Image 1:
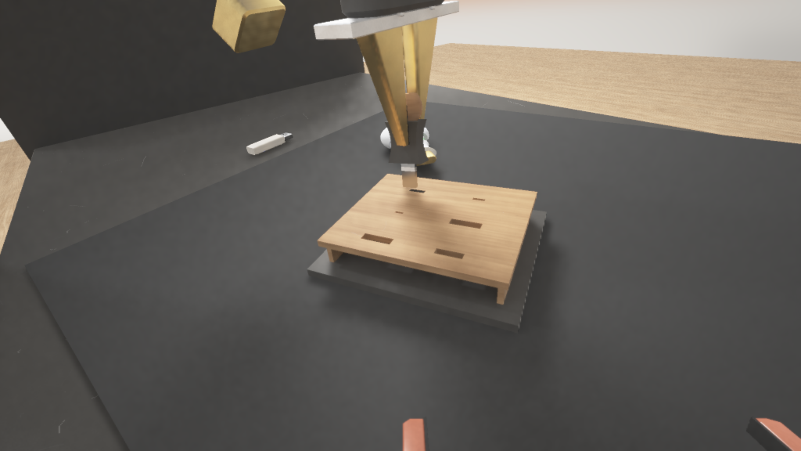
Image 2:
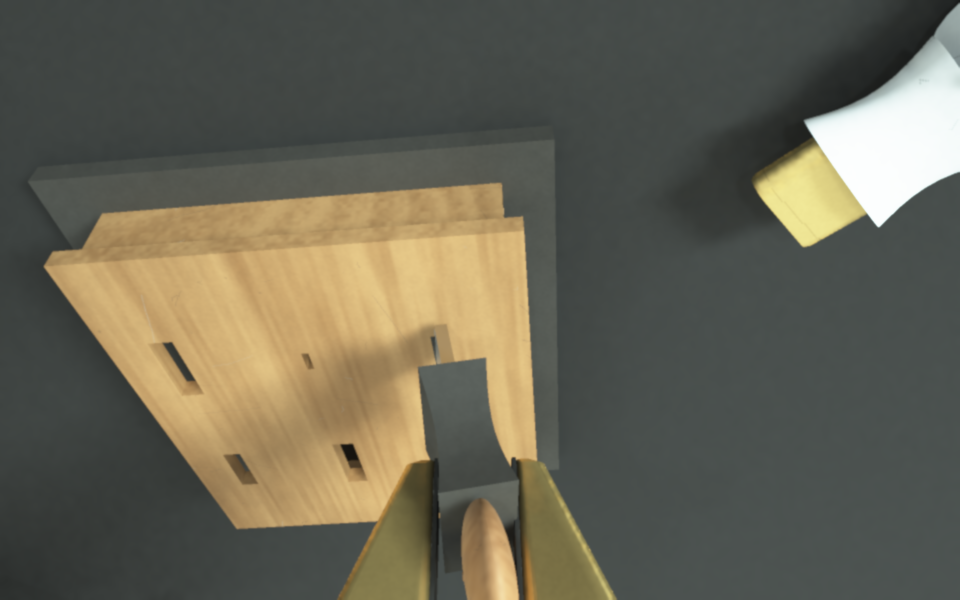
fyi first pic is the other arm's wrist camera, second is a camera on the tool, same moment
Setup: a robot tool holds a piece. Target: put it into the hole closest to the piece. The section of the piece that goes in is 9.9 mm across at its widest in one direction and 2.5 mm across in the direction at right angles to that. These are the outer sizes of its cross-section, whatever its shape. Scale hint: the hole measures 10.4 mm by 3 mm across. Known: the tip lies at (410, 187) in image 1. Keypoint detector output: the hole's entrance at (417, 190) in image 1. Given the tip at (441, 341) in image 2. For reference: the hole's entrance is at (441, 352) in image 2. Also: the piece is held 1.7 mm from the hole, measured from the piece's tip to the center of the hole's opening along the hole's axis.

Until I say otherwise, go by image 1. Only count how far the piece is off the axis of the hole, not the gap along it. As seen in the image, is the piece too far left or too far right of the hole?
Too far left
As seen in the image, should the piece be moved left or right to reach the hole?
Right
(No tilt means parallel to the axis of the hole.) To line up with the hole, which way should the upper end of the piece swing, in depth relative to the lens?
Toward the lens
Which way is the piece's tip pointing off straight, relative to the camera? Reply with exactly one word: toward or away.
toward
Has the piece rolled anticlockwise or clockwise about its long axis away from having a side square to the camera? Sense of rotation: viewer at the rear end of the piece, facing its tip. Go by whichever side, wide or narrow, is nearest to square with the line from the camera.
clockwise
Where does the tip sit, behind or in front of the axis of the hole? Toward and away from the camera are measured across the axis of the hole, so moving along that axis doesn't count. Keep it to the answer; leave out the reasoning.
behind
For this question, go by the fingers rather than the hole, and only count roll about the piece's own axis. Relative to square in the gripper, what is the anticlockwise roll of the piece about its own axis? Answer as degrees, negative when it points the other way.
0
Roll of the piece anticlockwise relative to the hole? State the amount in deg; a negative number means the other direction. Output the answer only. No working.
-5
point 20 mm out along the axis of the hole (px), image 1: (415, 162)
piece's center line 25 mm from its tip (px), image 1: (407, 148)
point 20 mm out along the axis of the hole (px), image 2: (438, 435)
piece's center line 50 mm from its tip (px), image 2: (488, 575)
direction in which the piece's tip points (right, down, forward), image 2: [-0.19, -0.65, 0.74]
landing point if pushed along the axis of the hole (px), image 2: (441, 335)
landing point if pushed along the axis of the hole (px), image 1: (410, 189)
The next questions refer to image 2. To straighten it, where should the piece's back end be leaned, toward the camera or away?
It should be leaned away from the camera.
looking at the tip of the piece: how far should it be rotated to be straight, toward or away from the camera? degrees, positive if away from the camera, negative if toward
-6°
